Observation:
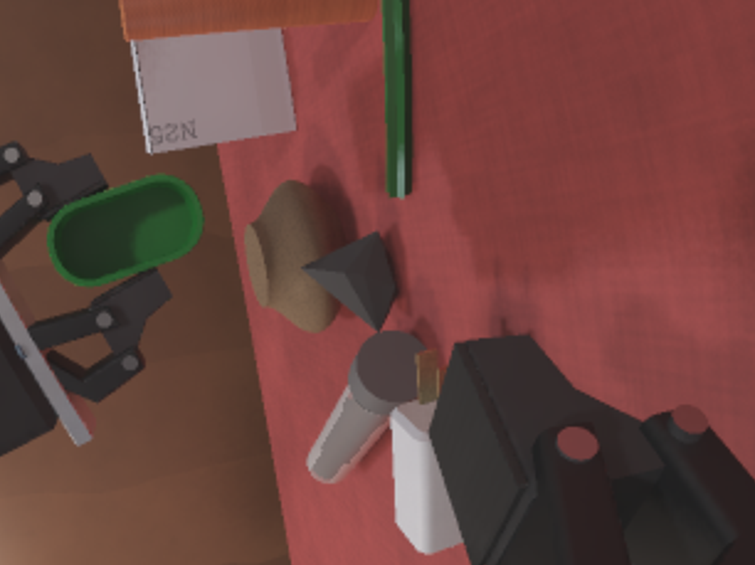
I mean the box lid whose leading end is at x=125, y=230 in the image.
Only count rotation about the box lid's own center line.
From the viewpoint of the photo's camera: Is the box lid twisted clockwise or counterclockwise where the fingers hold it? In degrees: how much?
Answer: 11° clockwise
